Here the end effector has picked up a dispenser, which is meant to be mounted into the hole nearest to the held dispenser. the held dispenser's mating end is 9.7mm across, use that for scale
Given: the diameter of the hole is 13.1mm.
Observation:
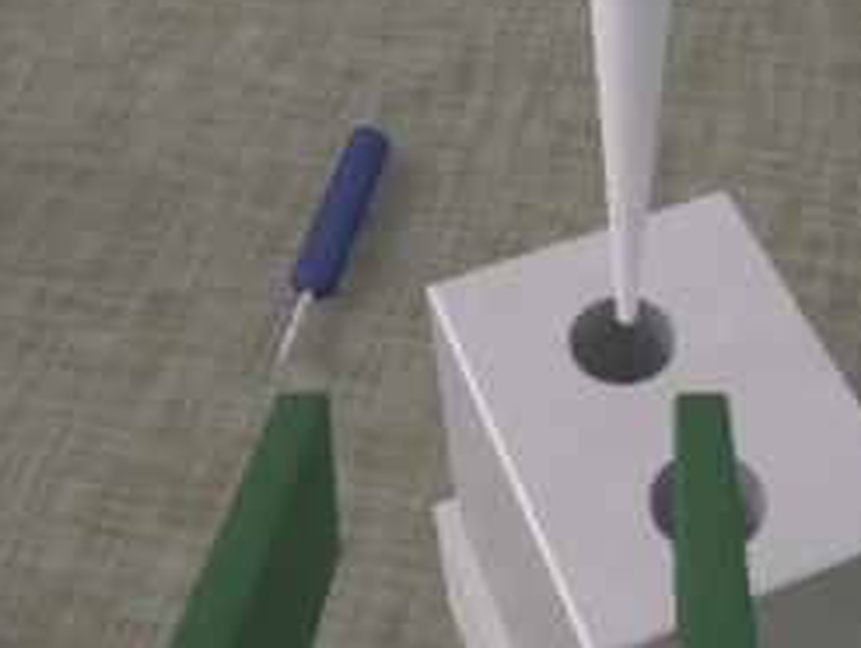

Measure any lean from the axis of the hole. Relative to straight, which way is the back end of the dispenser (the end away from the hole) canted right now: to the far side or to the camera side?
Far side

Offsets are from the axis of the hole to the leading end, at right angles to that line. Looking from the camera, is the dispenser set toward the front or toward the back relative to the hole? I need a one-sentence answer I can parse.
It is set toward the front.

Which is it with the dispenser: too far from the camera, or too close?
Too close to the camera, 2.0 mm.
